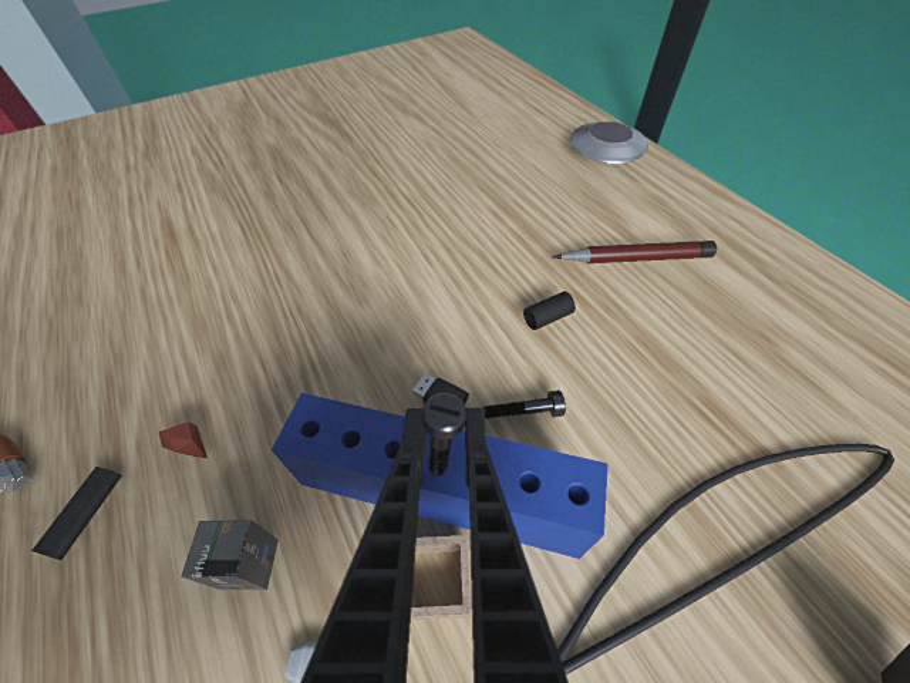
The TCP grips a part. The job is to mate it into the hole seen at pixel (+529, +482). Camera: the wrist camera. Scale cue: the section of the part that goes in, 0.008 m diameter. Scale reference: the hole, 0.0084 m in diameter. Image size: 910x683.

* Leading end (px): (437, 467)
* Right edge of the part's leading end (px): (446, 469)
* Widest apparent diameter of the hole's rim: 21 px
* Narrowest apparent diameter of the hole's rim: 19 px
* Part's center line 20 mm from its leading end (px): (440, 445)
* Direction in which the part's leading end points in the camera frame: [-0.08, 0.64, 0.76]
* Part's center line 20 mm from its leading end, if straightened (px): (435, 448)
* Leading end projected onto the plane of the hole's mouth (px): (438, 473)

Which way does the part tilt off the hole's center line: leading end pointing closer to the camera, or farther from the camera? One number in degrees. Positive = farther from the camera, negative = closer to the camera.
-4

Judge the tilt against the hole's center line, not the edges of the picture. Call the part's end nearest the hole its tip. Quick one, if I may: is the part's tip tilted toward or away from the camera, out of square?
Toward

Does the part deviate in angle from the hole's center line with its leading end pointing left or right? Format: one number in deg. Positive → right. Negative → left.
-5

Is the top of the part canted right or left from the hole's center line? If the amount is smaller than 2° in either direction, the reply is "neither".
Right
